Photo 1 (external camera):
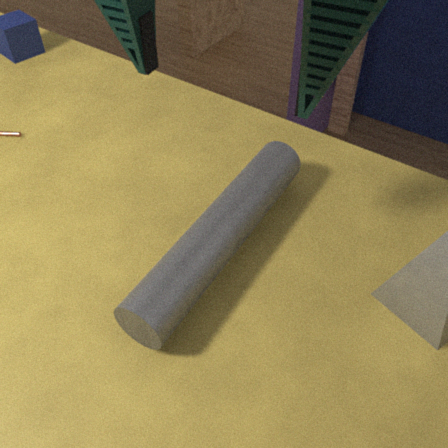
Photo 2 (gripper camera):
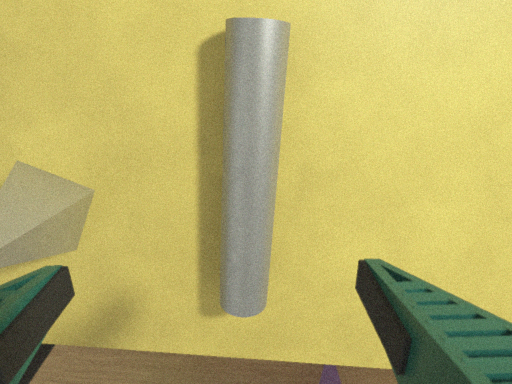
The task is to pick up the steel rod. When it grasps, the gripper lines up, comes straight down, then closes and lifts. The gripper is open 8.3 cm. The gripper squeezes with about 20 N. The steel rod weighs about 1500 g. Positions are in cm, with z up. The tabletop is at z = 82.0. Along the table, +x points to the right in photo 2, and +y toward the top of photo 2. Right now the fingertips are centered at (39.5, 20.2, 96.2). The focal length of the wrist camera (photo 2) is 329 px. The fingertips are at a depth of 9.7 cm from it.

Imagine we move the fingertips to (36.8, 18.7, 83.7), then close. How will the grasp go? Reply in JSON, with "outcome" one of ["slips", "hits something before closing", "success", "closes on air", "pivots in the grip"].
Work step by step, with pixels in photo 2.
Open fingertips: (128, 183) and (254, 181)
Their height above the table: 1.7 cm
Way in: a finger hits the steel rod at (256, 184).
Answer: {"outcome": "hits something before closing"}

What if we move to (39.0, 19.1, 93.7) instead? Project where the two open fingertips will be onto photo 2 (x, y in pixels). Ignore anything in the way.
(98, 263) and (320, 258)

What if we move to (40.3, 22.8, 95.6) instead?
(95, 190) and (388, 185)
